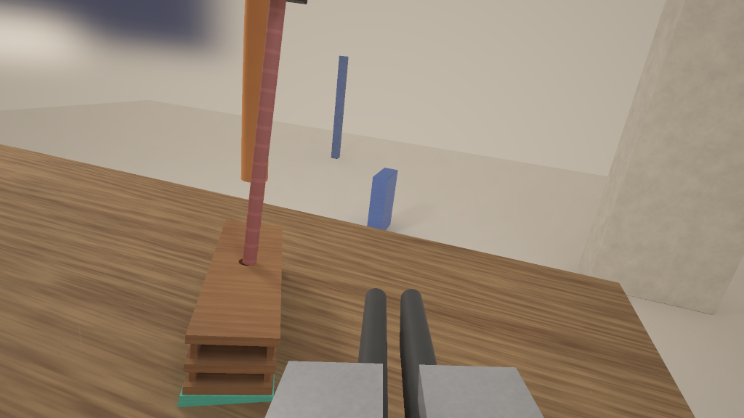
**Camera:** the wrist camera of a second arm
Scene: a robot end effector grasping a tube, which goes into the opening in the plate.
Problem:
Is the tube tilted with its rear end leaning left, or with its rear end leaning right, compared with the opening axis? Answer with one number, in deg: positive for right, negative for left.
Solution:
0
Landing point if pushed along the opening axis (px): [249, 263]
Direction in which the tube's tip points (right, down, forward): [-0.17, 0.95, 0.26]
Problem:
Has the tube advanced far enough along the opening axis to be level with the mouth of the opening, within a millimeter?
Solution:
Yes
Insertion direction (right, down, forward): [-0.19, 0.92, 0.33]
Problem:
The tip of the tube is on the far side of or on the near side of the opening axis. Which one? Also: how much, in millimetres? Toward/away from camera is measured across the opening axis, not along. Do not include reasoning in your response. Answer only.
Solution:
1.2 mm to the near side
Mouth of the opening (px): [246, 261]
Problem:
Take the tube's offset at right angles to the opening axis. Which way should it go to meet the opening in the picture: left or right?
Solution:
Left
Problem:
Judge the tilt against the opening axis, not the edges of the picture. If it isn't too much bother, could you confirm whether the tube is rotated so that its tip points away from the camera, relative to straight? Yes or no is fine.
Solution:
No
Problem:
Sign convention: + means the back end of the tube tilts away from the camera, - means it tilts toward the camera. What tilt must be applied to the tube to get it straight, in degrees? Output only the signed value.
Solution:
-5
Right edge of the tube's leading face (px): [256, 262]
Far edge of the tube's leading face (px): [249, 259]
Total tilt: 5 degrees
